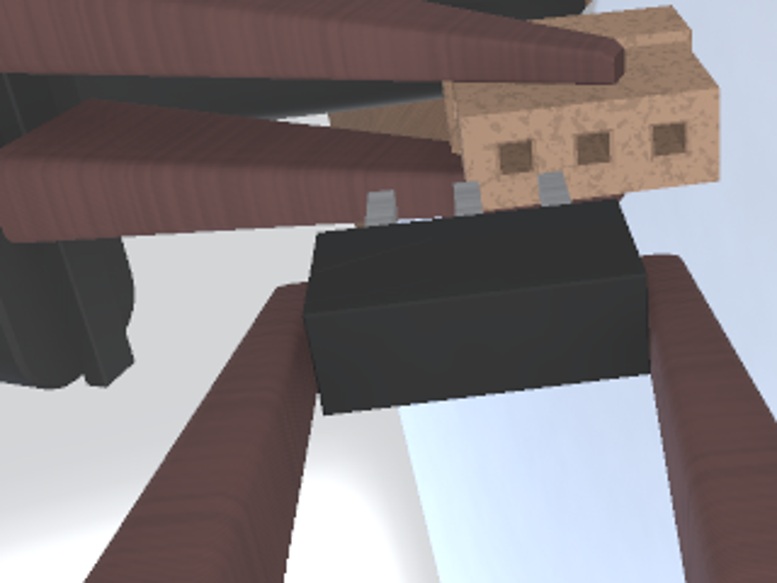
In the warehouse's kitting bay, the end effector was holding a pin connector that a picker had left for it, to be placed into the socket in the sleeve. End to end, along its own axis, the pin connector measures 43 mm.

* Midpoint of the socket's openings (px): [594, 150]
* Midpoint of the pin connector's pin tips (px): [467, 193]
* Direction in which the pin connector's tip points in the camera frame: [-0.13, -0.45, 0.88]
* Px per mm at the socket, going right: 6.5
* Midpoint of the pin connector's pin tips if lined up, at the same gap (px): [607, 180]
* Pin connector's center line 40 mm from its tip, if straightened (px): [492, 344]
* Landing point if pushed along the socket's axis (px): [462, 162]
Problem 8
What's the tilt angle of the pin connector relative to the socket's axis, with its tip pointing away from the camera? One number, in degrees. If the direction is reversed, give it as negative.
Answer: 3
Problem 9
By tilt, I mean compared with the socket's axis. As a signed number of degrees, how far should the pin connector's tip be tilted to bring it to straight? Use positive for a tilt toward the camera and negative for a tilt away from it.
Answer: +3°
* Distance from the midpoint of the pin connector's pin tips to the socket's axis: 20 mm
